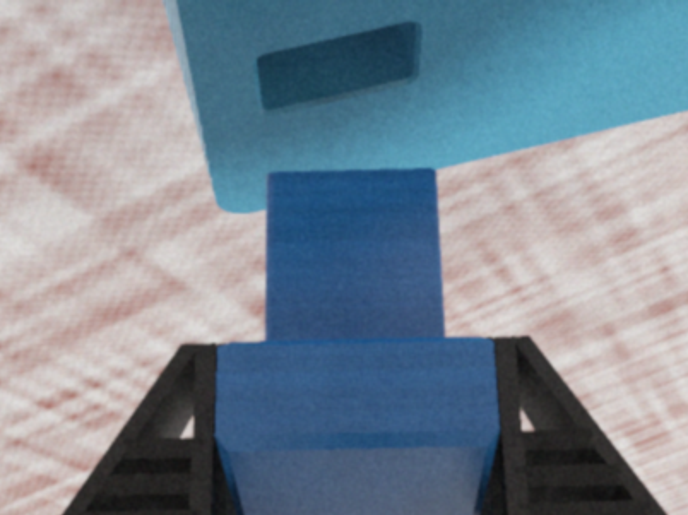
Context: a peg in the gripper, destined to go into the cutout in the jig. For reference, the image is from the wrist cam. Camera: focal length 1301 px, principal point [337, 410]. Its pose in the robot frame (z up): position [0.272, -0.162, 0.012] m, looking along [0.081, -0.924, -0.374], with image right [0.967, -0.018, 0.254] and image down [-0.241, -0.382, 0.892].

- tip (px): [351, 197]
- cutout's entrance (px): [338, 70]
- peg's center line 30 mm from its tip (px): [358, 480]
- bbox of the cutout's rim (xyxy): [256, 22, 418, 115]
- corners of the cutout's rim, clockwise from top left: [256, 58], [418, 22], [414, 80], [263, 115]
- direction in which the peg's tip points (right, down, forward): [-0.01, -0.91, 0.42]
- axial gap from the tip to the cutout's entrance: 15 mm
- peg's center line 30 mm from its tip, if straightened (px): [437, 473]
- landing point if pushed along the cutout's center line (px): [313, 74]

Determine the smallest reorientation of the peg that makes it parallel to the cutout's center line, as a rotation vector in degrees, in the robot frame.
[2, 14, 0]

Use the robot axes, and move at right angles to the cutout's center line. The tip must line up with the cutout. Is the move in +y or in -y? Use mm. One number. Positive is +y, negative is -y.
0

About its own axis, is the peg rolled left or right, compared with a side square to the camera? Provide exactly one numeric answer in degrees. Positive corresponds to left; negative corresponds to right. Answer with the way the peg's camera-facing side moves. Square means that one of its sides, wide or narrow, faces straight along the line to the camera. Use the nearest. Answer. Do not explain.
0

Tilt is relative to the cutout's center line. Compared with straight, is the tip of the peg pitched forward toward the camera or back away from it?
The tip is pitched back away from the camera.

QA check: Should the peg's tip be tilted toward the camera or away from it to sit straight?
The tip should be tilted 4° toward the camera.

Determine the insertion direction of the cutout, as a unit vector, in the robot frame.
[0.00, 0.00, -1.00]

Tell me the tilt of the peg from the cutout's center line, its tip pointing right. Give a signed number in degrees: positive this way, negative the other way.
13

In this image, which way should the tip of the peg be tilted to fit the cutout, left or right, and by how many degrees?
Left, 13 degrees

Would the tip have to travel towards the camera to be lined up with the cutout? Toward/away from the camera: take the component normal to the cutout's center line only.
no

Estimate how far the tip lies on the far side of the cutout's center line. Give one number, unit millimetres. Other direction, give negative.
-1
